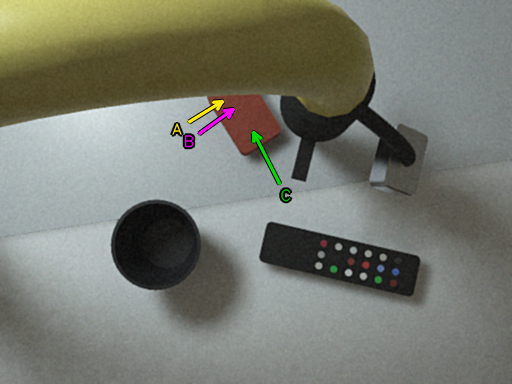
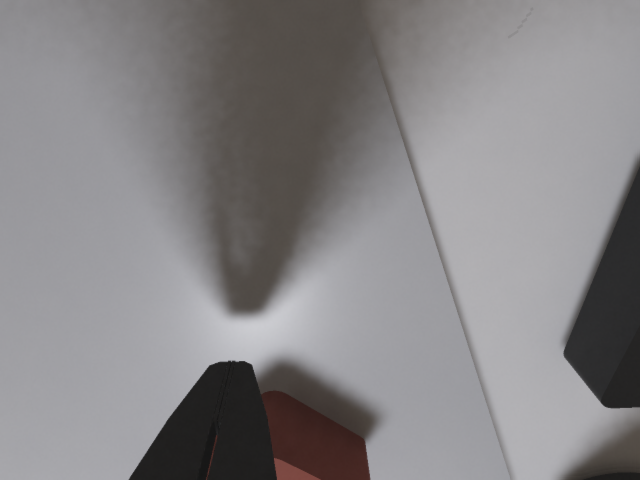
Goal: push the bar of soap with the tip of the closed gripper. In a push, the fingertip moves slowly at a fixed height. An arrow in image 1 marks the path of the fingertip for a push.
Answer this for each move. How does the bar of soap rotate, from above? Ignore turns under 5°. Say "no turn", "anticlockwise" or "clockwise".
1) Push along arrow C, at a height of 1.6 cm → no turn
